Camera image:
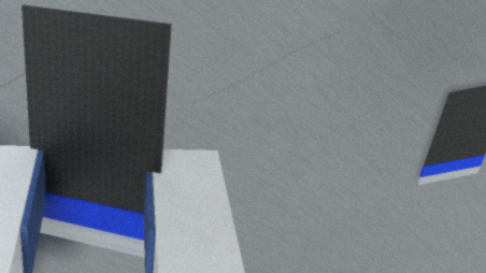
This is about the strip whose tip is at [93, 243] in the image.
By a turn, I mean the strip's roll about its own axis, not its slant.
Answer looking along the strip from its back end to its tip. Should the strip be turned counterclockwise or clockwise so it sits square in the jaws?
Counterclockwise
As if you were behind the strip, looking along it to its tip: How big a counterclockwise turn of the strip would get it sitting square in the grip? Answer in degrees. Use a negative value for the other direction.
18
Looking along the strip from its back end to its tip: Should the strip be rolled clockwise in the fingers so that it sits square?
No
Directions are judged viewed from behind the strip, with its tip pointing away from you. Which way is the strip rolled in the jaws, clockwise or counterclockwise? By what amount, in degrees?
18 degrees clockwise
